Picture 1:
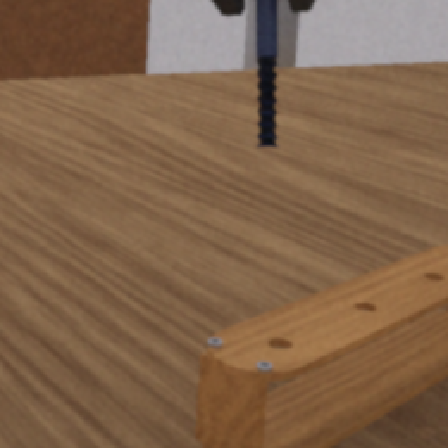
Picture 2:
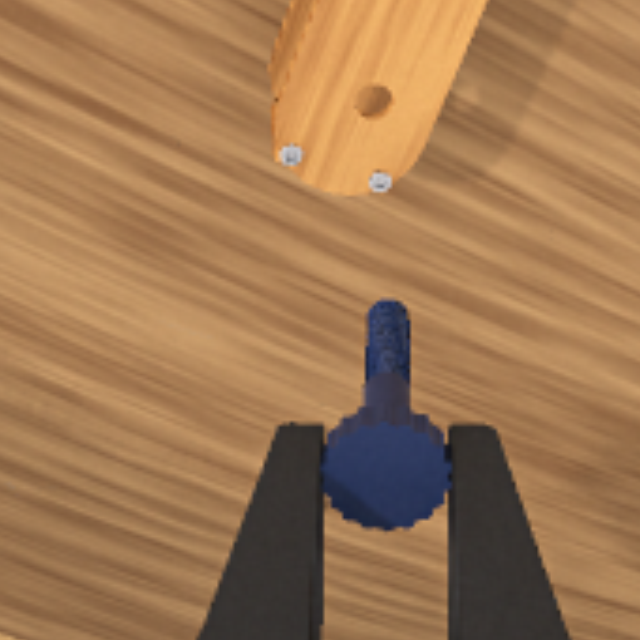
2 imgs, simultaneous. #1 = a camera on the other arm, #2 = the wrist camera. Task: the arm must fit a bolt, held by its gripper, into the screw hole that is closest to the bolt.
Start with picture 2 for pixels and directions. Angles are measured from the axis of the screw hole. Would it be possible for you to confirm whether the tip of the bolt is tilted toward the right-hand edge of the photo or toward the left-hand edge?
It is tilted toward the right-hand edge.

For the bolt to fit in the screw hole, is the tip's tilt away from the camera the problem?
Yes

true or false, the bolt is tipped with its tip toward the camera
false

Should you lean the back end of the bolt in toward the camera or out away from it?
away

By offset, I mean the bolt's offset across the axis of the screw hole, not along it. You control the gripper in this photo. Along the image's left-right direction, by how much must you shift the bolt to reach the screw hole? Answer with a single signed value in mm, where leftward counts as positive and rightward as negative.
-6.6 mm

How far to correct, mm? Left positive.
-6.6 mm

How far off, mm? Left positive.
6.6 mm

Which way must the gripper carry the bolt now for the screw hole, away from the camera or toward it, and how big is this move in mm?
Toward the camera, 8.2 mm.

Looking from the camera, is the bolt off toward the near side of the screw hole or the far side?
Far side
